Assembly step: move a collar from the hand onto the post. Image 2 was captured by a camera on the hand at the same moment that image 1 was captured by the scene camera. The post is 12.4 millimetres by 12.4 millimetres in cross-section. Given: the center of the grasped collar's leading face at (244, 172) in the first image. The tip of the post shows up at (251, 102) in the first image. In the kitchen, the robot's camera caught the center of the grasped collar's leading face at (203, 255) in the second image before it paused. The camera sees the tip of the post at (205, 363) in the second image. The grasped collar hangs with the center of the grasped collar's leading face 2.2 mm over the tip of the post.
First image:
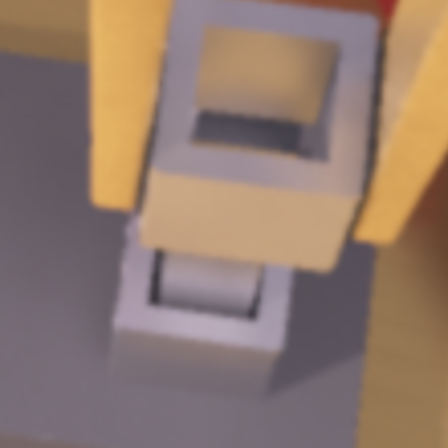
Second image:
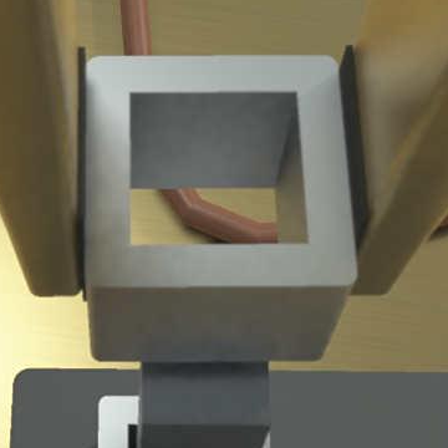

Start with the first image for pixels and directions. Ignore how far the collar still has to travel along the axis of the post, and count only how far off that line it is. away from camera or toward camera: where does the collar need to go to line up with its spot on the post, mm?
away from camera, 10.4 mm
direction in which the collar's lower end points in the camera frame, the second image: [0.00, 0.44, 0.90]

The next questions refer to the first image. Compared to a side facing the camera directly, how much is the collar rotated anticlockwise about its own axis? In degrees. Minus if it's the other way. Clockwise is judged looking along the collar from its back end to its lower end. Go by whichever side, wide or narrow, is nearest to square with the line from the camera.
7.8
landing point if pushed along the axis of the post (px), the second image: (202, 264)
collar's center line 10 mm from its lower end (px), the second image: (210, 211)

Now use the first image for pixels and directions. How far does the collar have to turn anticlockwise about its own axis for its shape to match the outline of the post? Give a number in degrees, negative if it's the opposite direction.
-1.0

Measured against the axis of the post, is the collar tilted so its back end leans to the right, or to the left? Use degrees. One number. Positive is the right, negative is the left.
0.0
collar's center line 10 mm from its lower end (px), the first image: (255, 131)
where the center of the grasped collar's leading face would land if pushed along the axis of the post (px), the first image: (241, 181)
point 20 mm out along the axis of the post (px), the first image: (274, 14)
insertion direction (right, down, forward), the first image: [0.03, 0.36, 0.93]
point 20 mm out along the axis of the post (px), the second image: (219, 283)
